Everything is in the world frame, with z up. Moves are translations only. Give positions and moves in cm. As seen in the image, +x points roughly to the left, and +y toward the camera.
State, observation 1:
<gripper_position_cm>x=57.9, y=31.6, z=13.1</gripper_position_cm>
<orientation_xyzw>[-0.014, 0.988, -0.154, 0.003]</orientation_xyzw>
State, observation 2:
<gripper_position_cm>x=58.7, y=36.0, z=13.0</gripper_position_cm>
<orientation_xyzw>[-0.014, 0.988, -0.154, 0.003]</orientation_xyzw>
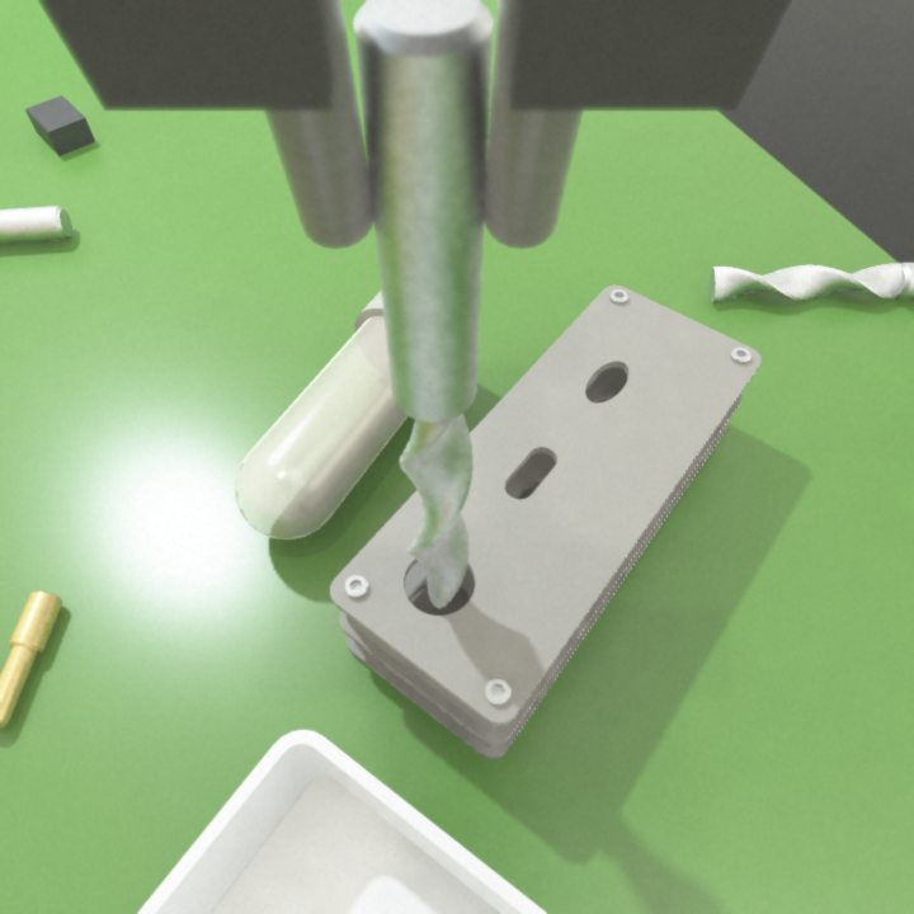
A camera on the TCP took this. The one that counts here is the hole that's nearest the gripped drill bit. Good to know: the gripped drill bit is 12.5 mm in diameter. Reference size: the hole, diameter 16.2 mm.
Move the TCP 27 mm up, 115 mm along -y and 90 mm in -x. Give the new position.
x=49.7, y=24.5, z=15.7

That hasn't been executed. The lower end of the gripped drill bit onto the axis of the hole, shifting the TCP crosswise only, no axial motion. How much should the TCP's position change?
x=0.0, y=-0.1, z=0.0

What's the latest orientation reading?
[-0.014, 0.988, -0.154, 0.003]
